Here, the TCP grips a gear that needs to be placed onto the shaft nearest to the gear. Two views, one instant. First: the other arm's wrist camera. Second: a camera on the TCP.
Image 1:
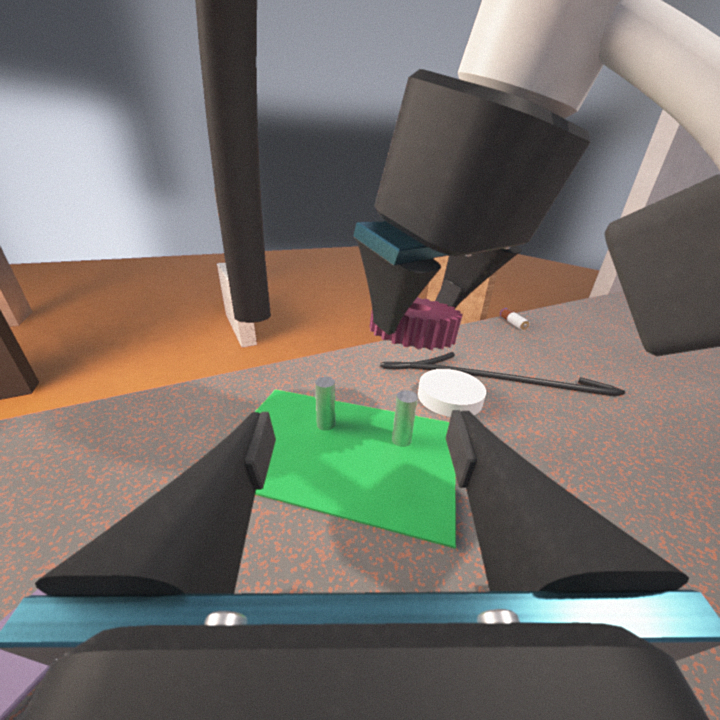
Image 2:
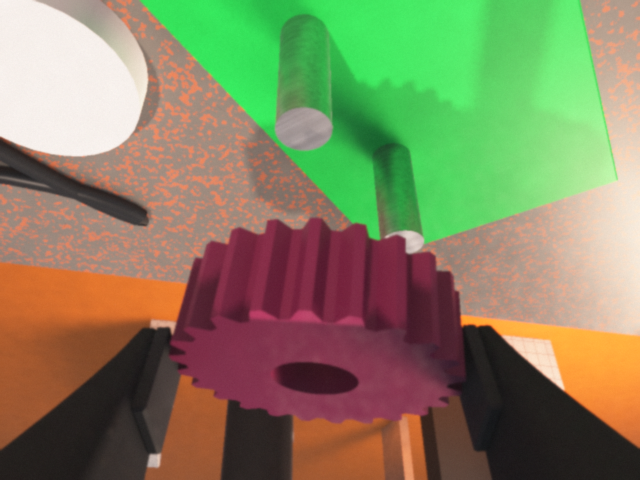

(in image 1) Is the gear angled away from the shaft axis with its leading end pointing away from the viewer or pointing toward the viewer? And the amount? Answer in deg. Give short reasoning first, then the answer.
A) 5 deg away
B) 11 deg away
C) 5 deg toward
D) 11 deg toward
Leading end at x=412, y=332
10 mm back along its center line: x=415, y=315
If it were straight, that would be at x=414, y=316
The difference has a component of 0.5 px away from the viewer
At about 0.62 px/mm, that's 0.5 / 0.62 = 0.8 mm
Its back end leans asin(0.8 / 10) = 5° that way, so its leading end points toward the viewer
Answer: C
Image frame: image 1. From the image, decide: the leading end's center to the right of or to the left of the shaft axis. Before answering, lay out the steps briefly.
Leading end at x=412, y=332, shaft at x=407, y=396
Gap along the axis ≈ 45.3 mm
Pushed straight on, it lands at x=404, y=398
Its miss has a component of 2.8 px to the left
Scale that way ≈ 1.59 px/mm
Offset = 2.8 / 1.59 = 1.8 mm
Answer: left
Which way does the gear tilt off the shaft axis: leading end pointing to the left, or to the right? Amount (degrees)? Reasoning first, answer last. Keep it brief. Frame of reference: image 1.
Leading end at x=412, y=332
10 mm back along its center line: x=415, y=315
If it were straight, that would be at x=414, y=316
The difference has a component of 1.3 px to the right
At about 1.85 px/mm, that's 1.3 / 1.85 = 0.7 mm
Its back end leans asin(0.7 / 10) = 4° that way, so its leading end points to the left
Answer: left, 4 deg
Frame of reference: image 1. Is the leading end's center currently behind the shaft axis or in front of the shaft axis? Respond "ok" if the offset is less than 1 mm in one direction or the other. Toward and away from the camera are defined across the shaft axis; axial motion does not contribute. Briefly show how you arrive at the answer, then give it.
Image 1: leading end at x=412, y=332, shaft at x=407, y=396
Image 2: leading end at x=322, y=299, shaft at x=303, y=130
Let g be the gap along the axis, d the offset away from image 1's camera, and s the offset to the right in image 1
s ≈ -1.8 mm
In image 1 it looks 35.6 mm out along the axis: 0.83 g + 0.56 d = 35.6
In image 2 it looks 3.8 mm across the axis (right is positive): -0.8 d - 0.61 s = 3.8
Solving: g = 45.2 mm, d = -3.4 mm
Answer: in front
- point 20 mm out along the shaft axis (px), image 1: x=410, y=369
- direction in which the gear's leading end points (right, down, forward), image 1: [-0.12, 0.90, 0.42]
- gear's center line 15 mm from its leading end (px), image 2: x=314, y=378
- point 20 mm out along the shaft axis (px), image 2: x=303, y=195
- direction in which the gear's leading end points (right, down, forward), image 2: [0.10, -0.81, 0.58]
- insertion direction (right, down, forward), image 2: [-0.01, -0.82, 0.57]
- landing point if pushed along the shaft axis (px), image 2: x=319, y=128
